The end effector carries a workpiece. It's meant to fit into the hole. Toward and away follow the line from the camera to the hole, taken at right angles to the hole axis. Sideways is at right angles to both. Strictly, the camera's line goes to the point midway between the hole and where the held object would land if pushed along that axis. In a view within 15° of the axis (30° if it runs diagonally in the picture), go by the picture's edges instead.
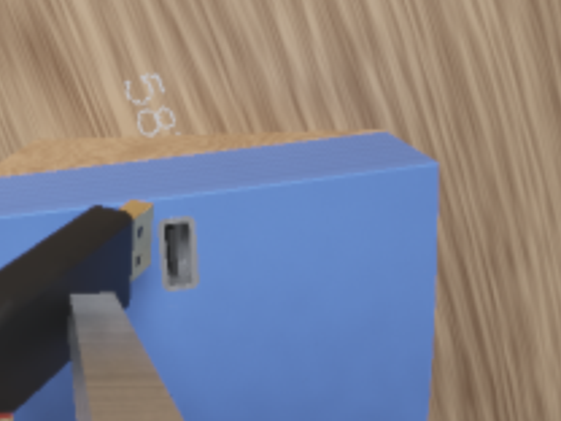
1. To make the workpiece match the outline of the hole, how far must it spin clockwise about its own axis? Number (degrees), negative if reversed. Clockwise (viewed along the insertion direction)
-9
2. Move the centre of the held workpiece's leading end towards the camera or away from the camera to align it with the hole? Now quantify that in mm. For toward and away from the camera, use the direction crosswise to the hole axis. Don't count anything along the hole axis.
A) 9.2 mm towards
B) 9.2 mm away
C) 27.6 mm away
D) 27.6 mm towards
B
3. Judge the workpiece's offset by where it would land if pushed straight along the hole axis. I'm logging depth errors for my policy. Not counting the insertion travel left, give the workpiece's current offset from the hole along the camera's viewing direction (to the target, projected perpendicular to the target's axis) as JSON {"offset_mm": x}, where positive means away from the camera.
{"offset_mm": -9.2}
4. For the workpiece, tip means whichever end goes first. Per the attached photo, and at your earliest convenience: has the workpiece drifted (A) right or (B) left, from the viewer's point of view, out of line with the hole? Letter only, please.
B
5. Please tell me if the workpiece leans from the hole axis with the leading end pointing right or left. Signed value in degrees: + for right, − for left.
+29
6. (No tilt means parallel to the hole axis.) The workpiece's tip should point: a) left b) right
a
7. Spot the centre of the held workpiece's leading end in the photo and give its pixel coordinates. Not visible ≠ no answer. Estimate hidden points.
(141, 232)
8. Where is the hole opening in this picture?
(178, 254)
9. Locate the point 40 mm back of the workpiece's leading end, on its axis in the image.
(21, 328)
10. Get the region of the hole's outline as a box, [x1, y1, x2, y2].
[163, 221, 193, 285]
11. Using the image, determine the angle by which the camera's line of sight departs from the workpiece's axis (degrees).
32°
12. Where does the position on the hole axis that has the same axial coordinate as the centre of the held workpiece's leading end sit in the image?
(184, 267)
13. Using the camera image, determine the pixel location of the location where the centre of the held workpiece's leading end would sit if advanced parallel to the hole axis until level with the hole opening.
(137, 220)
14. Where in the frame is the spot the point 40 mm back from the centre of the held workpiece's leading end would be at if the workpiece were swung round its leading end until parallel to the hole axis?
(170, 327)
